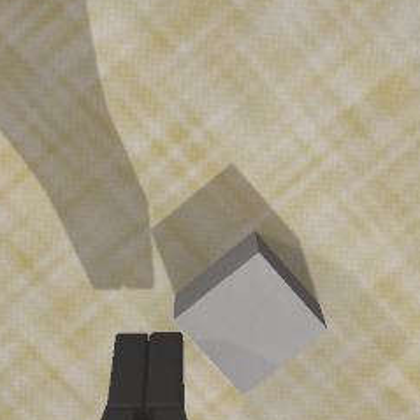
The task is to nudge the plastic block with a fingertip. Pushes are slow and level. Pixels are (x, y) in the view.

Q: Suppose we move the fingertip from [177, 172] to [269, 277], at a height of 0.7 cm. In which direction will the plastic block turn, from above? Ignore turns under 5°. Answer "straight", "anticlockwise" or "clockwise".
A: clockwise
